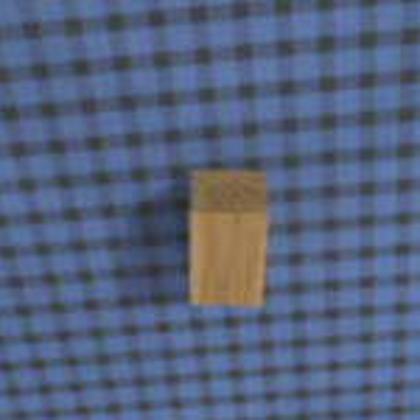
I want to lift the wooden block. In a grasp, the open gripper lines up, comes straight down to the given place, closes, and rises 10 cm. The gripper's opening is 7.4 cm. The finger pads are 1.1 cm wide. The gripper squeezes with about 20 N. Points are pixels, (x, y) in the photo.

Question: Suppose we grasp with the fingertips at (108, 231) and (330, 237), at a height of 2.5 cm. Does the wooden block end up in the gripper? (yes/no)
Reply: yes
